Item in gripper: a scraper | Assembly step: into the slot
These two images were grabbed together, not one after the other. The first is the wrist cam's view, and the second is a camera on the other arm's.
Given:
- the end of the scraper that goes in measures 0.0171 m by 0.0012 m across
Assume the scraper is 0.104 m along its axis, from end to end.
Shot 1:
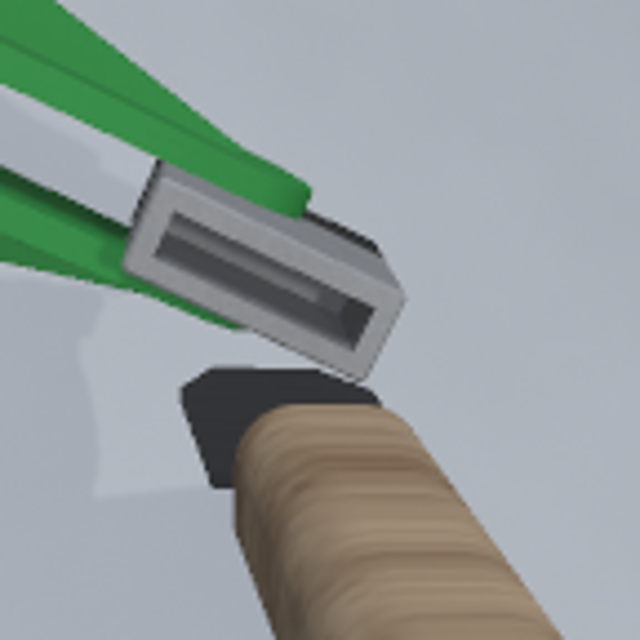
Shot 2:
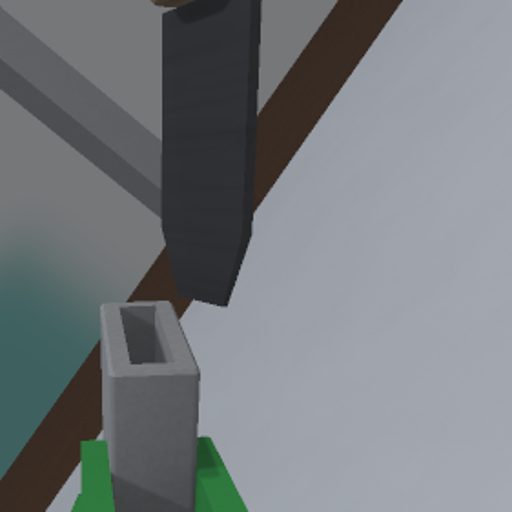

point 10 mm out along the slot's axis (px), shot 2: [144, 244]
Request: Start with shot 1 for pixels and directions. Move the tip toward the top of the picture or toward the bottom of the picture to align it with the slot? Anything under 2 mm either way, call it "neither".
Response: up
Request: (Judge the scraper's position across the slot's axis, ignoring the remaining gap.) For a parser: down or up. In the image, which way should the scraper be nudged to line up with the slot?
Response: up
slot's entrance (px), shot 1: [265, 283]
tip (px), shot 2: [201, 300]
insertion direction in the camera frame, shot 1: [-0.05, -0.38, 0.92]
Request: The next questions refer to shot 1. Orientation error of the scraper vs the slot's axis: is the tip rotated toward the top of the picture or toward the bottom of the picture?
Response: up
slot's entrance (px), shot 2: [144, 331]
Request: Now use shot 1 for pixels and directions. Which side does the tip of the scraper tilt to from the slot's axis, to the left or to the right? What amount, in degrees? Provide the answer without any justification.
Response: left, 6 degrees
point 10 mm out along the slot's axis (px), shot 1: [269, 303]
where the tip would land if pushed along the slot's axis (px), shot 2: [200, 321]
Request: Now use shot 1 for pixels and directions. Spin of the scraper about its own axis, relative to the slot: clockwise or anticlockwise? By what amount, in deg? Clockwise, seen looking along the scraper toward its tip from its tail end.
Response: anticlockwise, 23 degrees
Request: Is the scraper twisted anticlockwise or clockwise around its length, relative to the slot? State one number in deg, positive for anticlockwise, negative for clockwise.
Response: 23
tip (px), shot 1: [263, 371]
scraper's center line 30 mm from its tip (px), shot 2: [207, 12]
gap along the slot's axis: 2 mm
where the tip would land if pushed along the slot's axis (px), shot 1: [262, 365]
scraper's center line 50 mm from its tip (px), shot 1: [369, 568]
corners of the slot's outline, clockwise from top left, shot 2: [119, 306], [155, 305], [175, 362], [130, 364]
